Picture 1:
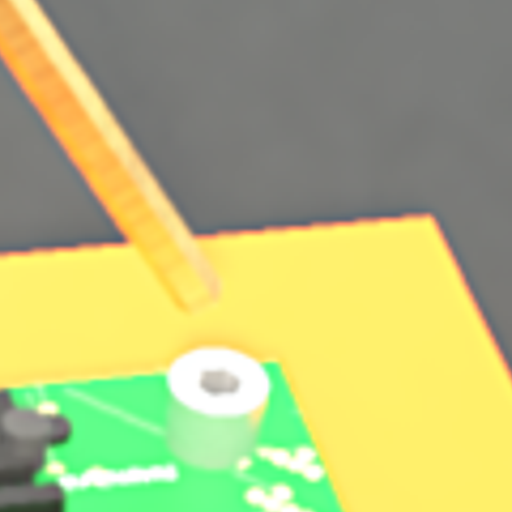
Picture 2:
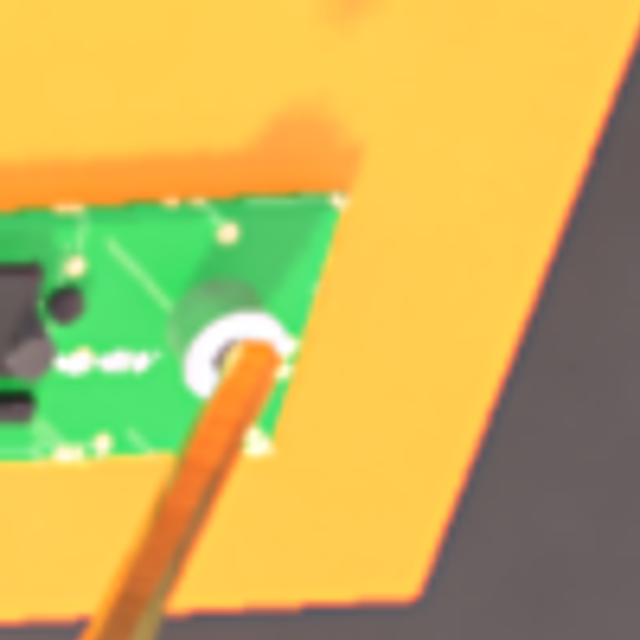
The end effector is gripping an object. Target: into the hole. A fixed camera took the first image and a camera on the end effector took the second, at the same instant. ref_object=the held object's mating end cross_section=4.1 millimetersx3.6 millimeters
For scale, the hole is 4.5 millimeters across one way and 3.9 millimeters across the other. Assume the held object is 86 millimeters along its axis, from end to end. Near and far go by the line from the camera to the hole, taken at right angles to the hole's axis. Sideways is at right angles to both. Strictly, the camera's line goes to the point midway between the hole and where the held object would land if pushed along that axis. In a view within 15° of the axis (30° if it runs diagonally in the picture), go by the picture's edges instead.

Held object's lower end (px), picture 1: (201, 298)

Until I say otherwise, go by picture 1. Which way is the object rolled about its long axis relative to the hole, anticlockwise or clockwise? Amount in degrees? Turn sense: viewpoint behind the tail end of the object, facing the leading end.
Can't tell exactly from this view: somewhere between 17 degrees clockwise and 12 degrees anticlockwise. A closer look or another angle would help.

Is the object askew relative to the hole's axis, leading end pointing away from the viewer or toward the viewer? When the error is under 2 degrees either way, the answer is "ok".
Away

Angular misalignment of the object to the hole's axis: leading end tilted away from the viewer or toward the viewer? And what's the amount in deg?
Away, 14 degrees
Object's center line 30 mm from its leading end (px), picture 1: (35, 54)

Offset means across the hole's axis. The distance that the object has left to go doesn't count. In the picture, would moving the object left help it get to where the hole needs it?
No

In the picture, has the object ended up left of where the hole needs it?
Yes

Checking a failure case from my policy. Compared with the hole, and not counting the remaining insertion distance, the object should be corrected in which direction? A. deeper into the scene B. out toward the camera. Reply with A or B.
B

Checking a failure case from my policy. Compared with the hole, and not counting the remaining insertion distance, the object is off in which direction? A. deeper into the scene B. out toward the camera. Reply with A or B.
A
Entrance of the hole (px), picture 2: (235, 357)

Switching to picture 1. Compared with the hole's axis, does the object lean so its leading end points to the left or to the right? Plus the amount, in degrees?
Right, 29 degrees
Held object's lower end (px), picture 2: (257, 355)
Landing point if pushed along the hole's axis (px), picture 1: (194, 353)
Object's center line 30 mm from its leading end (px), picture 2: (145, 581)
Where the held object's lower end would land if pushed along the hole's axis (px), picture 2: (233, 317)
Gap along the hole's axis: 6 mm
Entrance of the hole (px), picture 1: (218, 381)

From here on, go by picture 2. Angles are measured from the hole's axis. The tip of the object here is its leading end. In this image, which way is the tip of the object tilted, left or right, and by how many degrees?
Right, 26 degrees

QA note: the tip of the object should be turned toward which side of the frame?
Left
